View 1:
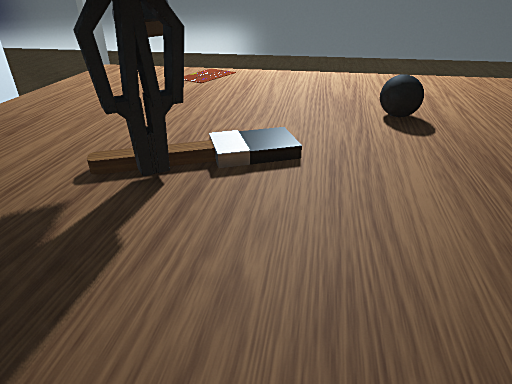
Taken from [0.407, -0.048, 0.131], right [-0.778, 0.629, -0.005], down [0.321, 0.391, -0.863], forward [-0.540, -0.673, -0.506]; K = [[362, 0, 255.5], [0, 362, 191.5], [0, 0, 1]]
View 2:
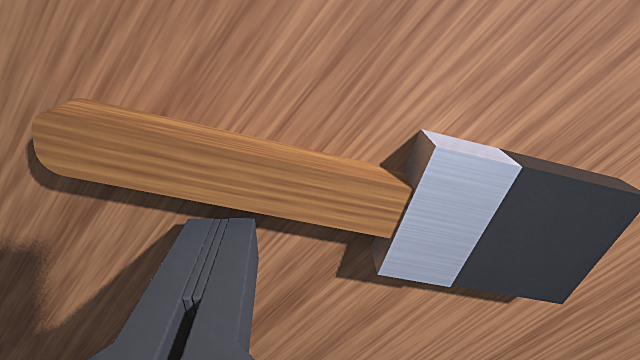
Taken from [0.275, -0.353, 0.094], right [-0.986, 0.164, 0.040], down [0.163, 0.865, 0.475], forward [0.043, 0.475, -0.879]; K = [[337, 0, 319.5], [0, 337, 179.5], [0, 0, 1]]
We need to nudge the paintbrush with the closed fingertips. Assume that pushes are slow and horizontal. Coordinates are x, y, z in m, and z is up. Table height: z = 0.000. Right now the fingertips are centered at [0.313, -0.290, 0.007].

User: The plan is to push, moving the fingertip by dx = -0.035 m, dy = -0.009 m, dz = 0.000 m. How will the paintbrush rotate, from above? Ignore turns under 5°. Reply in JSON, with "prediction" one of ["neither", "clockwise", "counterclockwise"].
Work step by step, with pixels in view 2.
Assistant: The push goes from [224, 239] to [329, 197].
In view 2, it goes mostly right.
The center of mass is at [405, 206].
The push's line passes above the center of mass.
Pushing right, above the center of mass, turns it clockwise.
Answer: {"prediction": "clockwise"}
